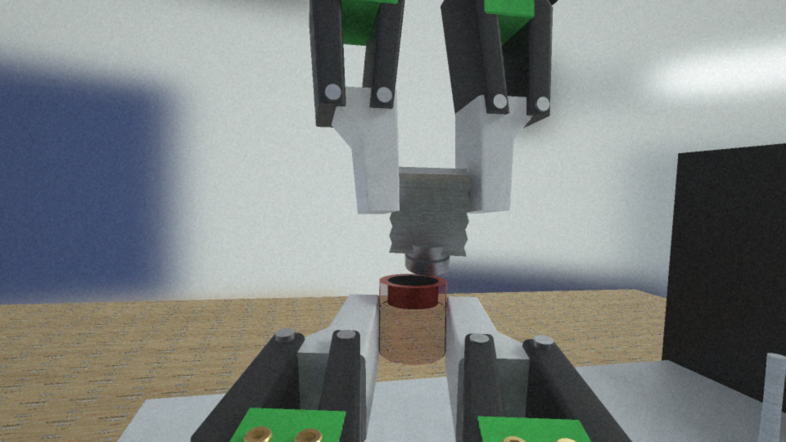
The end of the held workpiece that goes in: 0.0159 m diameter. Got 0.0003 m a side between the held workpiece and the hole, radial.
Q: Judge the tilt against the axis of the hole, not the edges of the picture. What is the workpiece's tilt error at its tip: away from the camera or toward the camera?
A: The tip is off by 13° away from the camera.
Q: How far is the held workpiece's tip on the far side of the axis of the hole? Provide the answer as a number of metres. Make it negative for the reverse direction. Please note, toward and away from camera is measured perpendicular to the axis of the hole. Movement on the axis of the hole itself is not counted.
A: 0.0147
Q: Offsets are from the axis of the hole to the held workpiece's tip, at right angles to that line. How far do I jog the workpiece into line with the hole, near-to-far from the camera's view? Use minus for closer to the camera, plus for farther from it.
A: -14.7 mm
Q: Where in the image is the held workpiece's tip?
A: (426, 267)
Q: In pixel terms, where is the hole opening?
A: (413, 280)
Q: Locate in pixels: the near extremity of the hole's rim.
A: (412, 285)
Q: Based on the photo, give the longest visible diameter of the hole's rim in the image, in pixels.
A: 51 px
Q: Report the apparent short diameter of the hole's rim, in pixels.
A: 11 px
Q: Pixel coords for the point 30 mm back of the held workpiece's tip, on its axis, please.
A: (430, 184)
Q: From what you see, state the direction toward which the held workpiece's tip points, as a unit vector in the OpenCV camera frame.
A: [-0.02, 0.96, 0.29]
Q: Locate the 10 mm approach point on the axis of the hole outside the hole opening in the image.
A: (413, 249)
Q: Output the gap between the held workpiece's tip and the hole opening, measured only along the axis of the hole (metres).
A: 0.0018 m
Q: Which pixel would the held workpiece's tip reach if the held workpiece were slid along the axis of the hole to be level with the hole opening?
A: (426, 271)
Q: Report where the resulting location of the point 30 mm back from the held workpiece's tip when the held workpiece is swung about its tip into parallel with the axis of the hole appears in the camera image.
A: (428, 182)
